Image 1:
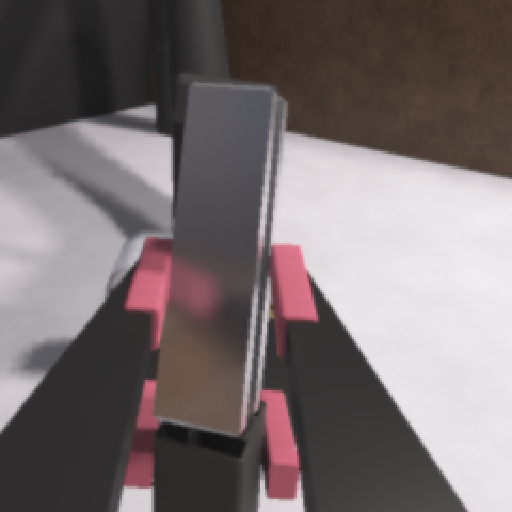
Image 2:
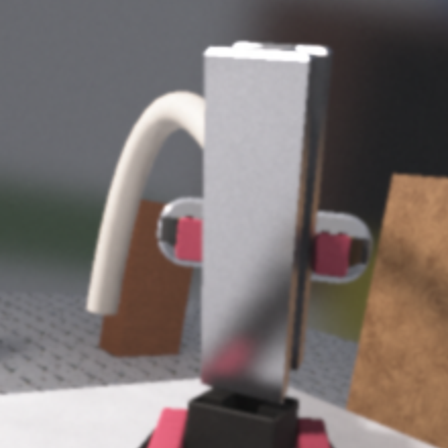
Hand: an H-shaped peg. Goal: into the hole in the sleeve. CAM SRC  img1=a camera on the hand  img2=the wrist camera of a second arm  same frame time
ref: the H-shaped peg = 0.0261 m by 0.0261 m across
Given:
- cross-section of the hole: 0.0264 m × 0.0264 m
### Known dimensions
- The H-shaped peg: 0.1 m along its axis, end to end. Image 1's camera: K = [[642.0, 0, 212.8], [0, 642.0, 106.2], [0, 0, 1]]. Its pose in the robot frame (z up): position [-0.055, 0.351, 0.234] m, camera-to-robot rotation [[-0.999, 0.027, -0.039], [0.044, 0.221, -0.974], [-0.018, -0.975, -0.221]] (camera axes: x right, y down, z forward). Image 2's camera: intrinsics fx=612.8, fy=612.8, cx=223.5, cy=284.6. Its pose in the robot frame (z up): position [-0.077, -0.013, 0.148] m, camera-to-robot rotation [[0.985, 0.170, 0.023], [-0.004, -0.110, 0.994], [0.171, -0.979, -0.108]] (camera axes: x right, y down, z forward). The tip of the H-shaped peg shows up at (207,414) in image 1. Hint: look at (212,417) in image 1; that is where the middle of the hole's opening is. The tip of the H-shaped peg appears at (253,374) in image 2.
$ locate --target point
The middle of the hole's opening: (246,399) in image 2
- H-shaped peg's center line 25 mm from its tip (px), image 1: (216,330)
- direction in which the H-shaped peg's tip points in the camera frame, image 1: [-0.11, 0.99, -0.12]
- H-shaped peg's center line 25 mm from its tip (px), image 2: (257,306)
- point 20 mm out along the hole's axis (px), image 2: (253,337)
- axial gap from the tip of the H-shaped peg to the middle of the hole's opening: 0.7 cm
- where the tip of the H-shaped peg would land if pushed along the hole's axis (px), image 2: (251,394)
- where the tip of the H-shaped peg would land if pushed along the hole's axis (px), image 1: (206,433)

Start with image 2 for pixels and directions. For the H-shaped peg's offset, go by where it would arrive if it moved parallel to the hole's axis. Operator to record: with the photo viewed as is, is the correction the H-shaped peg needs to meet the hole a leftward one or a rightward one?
Leftward

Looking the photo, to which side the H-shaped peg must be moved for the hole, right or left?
Left

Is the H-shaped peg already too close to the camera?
No

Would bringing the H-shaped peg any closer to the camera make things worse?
No

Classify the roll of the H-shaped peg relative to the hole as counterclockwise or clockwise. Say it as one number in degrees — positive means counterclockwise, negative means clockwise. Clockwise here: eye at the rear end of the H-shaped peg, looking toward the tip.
1

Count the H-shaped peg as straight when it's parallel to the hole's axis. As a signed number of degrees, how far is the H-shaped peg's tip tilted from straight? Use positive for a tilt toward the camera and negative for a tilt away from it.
-20°

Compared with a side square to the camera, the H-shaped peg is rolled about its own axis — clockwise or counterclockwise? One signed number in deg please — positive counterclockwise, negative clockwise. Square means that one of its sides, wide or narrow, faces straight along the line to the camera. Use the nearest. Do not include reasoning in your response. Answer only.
-17

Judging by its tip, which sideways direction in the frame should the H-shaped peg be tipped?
Left

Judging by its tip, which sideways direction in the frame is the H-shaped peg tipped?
Right

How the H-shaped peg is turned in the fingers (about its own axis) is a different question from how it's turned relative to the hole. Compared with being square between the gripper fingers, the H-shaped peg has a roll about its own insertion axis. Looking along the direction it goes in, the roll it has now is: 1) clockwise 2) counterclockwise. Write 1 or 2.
1

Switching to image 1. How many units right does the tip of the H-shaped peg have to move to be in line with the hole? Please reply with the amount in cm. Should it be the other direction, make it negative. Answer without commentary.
0.2

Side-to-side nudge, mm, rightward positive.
2 mm
